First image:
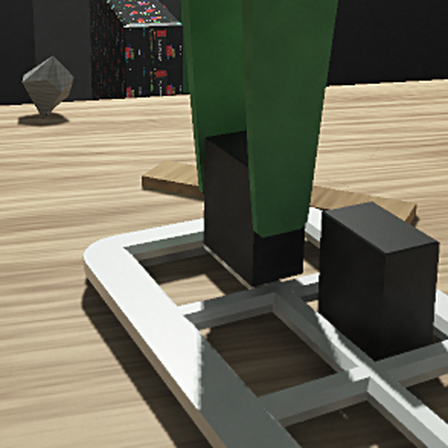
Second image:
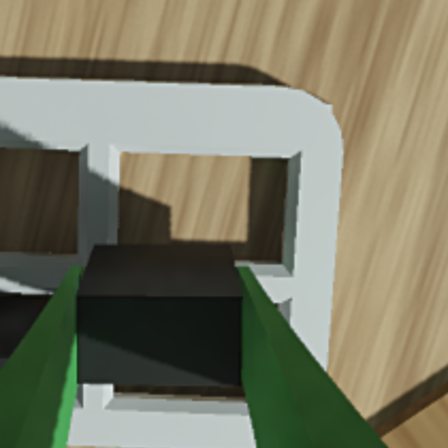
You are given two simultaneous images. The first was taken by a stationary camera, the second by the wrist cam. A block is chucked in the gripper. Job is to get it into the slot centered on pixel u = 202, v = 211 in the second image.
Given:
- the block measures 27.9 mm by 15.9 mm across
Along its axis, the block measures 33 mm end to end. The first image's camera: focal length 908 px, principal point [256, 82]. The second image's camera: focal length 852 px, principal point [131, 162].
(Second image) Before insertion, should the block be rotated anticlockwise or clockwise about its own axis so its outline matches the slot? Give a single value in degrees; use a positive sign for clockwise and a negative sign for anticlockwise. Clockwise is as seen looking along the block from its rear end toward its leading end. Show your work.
Across its leading end, its midline runs from [97, 280] to [228, 281]
Matched to the slot, that would run from [97, 278] to [228, 284]
So it's rolled about 2° anticlockwise
=> 2

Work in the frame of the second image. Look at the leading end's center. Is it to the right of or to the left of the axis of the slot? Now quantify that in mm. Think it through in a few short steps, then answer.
Leading end at [162, 281], slot at [202, 211]
Gap along the axis ≈ 2.1 mm
Pushed straight in, it lands at [162, 278]
Its miss has a component of 47.8 px to the left
Scale that way ≈ 4.85 px/mm
Offset = 47.8 / 4.85 = 9.9 mm
=> 9.9 mm left

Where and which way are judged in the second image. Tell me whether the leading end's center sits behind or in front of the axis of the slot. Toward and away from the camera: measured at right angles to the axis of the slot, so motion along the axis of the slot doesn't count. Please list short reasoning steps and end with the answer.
The second image: leading end at [162, 281], slot at [202, 211]
The first image: leading end at [251, 259], slot at [192, 265]
Let g be the gap along the axis, d the offset away from the second image's camera, and s the offset to the right in the second image
s ≈ -9.9 mm
In the second image it looks 12.1 mm out along the axis: 0.24 g + 0.96 d + 0.11 s = 12.1
In the first image it looks 1.4 mm out along the axis: 0.89 g + 0.24 d + 0.38 s = 1.4
Solving: g = 2.2 mm, d = 13.2 mm
=> Behind
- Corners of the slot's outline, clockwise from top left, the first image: [131, 248], [203, 233], [257, 283], [179, 302]
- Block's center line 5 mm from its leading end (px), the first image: [252, 243]
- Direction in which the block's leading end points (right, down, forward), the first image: [-0.03, 0.96, 0.29]
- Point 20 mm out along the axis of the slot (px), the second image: [208, 236]
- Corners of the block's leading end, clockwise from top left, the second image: [96, 245], [228, 246], [227, 316], [97, 315]
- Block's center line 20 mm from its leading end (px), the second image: [160, 315]
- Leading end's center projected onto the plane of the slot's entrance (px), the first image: [251, 266]

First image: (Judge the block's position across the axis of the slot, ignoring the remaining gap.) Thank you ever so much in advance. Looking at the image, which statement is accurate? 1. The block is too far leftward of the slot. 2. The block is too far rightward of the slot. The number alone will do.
2
